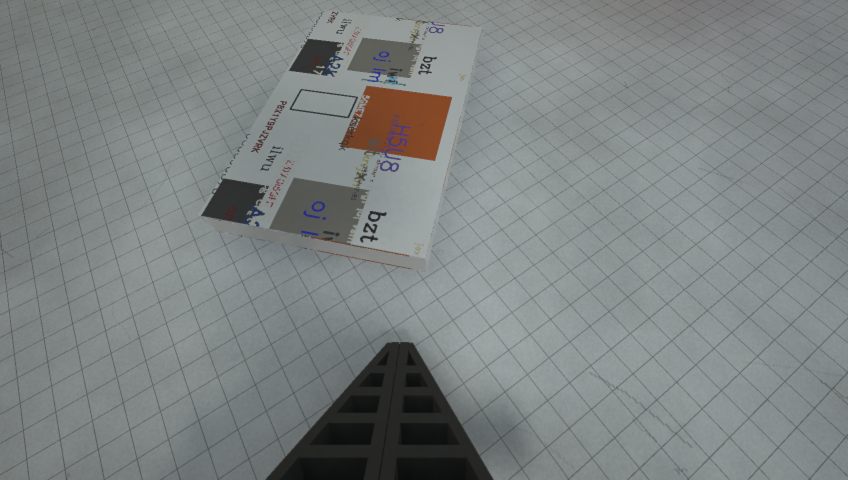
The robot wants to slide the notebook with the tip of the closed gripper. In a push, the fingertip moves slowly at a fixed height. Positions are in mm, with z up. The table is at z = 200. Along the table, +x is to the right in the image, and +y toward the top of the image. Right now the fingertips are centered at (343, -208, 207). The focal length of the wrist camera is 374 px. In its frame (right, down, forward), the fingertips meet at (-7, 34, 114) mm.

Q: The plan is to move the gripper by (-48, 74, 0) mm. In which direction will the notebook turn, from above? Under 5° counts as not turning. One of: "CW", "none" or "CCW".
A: CW
